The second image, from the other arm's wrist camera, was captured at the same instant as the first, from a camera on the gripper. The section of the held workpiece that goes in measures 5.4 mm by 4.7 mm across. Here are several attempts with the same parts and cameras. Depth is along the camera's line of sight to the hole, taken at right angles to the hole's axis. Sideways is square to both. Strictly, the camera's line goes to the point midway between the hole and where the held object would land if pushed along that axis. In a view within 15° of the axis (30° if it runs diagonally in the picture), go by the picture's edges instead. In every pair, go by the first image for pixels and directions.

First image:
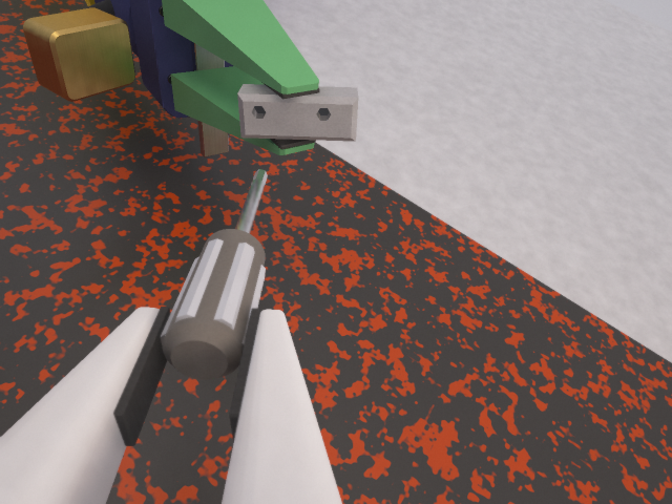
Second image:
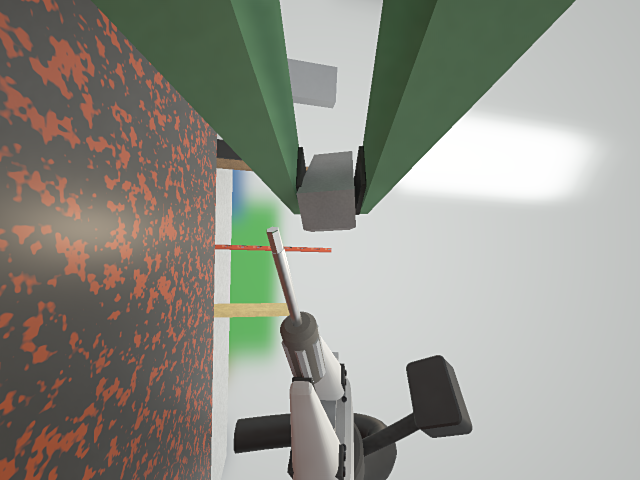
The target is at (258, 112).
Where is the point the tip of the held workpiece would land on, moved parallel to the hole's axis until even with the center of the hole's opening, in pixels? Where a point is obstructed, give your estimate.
(261, 172)

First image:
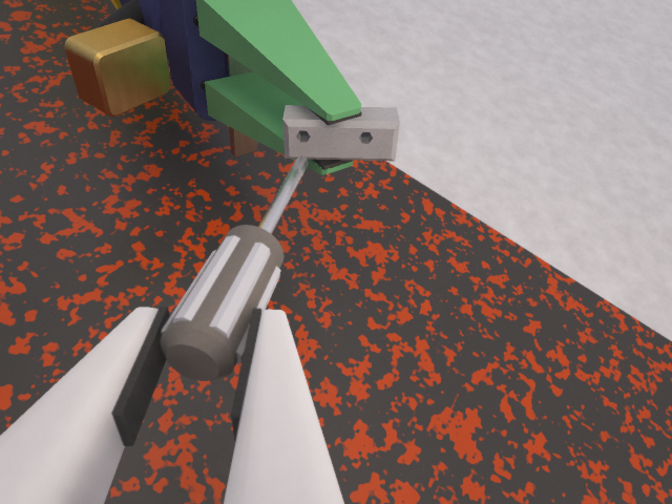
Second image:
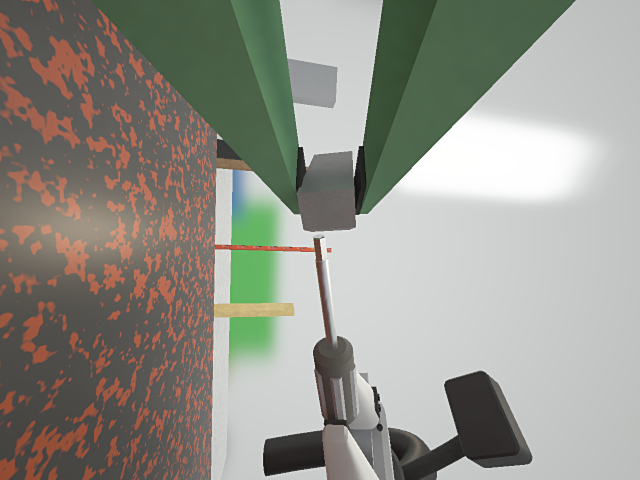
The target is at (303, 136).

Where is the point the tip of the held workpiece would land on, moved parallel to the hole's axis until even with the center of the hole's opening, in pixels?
(303, 154)

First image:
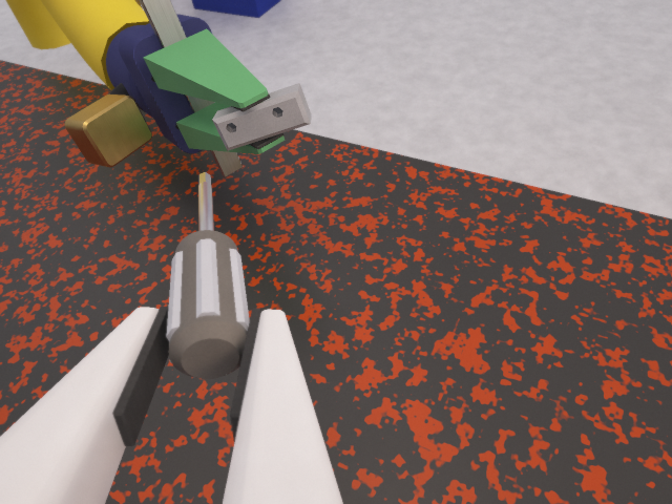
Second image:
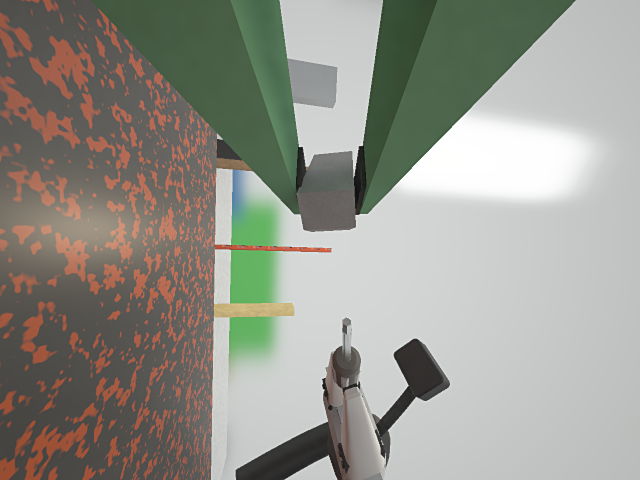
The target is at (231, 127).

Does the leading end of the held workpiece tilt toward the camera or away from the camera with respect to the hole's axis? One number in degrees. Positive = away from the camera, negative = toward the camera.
7.3

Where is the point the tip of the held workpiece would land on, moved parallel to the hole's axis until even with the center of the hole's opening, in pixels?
(228, 128)

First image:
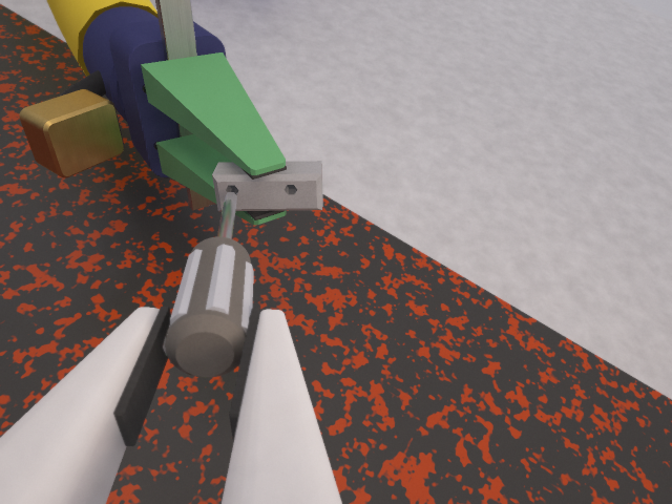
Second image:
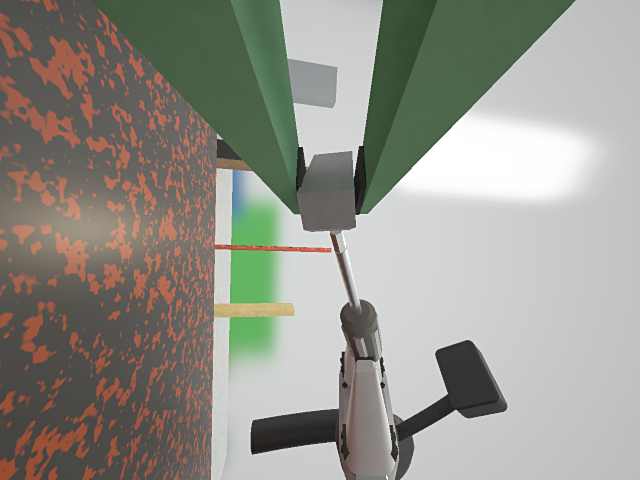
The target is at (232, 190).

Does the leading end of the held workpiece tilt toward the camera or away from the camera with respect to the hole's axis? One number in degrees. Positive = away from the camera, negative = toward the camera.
9.0

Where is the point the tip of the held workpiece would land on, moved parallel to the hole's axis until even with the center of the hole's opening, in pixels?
(232, 193)

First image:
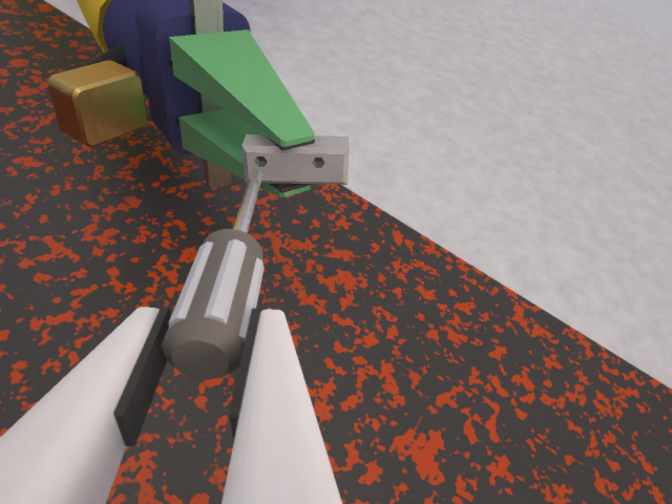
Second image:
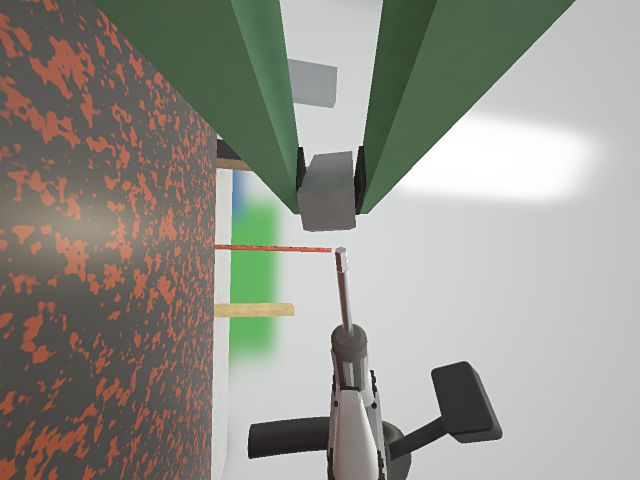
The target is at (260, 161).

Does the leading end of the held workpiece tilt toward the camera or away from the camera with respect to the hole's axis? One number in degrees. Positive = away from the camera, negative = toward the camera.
0.0

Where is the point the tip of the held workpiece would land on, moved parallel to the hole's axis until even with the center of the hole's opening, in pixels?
(260, 161)

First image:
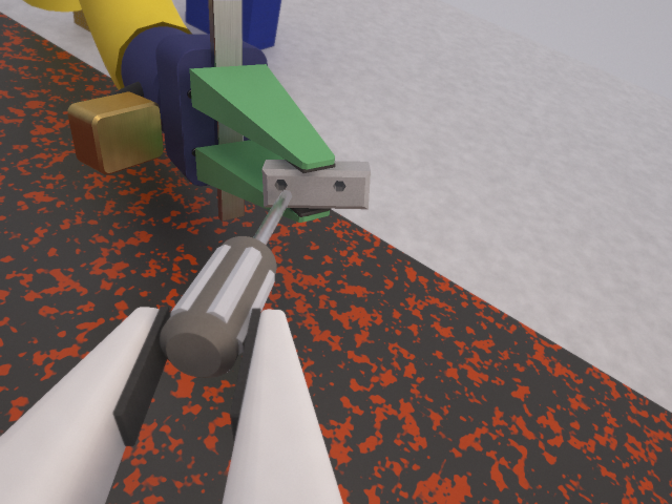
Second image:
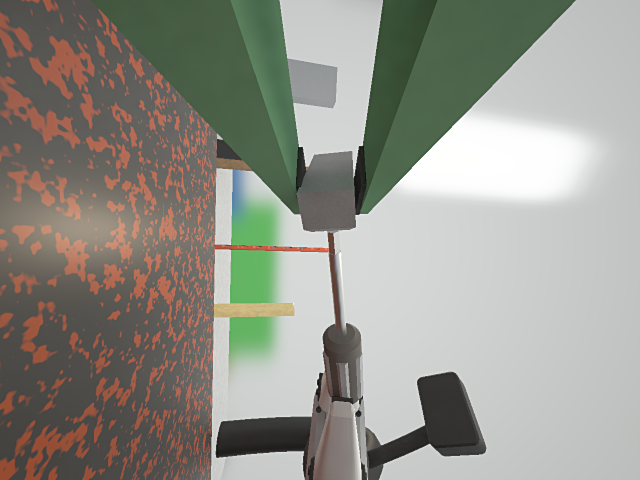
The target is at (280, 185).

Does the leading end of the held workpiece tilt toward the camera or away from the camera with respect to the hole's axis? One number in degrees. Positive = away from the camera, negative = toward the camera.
-2.4

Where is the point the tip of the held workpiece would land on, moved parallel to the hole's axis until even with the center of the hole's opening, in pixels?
(287, 190)
